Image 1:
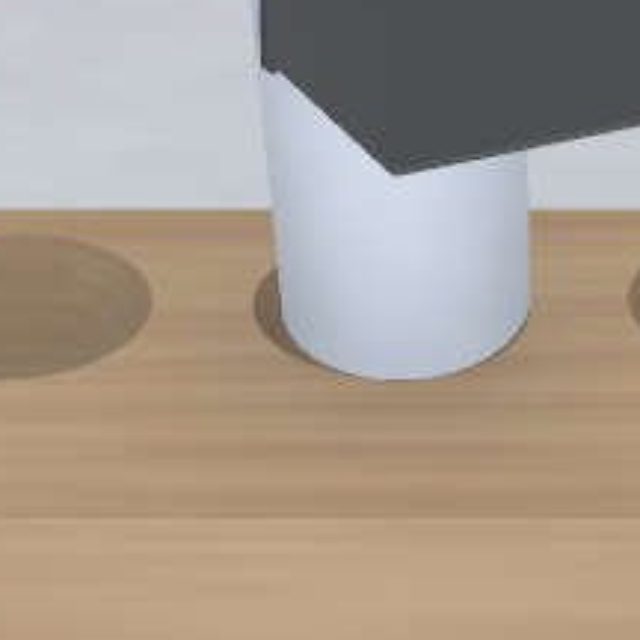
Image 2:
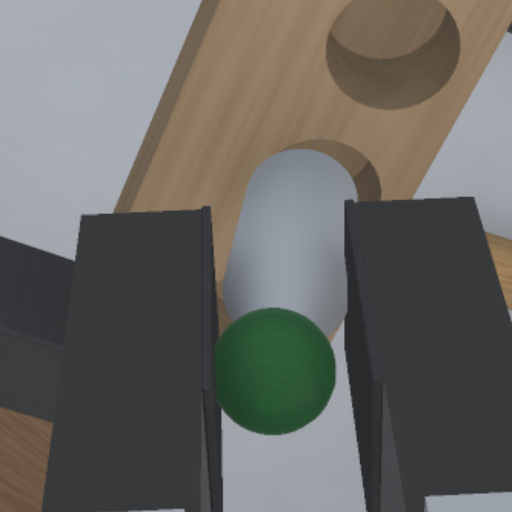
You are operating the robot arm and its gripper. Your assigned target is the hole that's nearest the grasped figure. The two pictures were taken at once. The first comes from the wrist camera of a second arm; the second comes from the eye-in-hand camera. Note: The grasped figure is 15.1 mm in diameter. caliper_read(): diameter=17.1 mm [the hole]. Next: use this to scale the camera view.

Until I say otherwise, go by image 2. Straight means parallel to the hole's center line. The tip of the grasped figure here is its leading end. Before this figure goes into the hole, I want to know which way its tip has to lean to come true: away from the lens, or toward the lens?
Toward the lens
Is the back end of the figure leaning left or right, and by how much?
Left, 5°
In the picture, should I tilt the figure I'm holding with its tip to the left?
Yes
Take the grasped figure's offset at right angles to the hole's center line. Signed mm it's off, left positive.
2.2 mm
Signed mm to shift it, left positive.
-2.2 mm
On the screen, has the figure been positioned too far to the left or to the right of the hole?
It has been positioned too far to the left.
